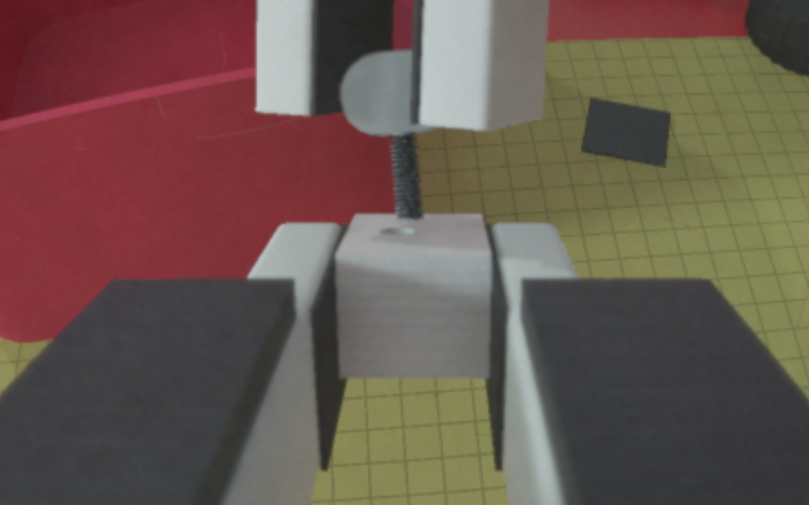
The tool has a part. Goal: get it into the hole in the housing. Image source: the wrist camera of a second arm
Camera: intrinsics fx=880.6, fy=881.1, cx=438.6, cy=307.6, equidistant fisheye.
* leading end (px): x=410, y=219
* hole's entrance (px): x=396, y=231
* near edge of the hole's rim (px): x=396, y=234
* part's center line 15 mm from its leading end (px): x=400, y=107
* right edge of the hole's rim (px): x=414, y=230
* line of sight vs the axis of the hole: 78°
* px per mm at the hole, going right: 7.4
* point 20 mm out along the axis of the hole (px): x=395, y=82
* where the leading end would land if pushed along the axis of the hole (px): x=410, y=232
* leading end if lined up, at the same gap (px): x=396, y=218

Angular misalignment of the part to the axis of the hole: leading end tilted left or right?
right

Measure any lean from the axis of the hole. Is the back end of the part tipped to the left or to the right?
left
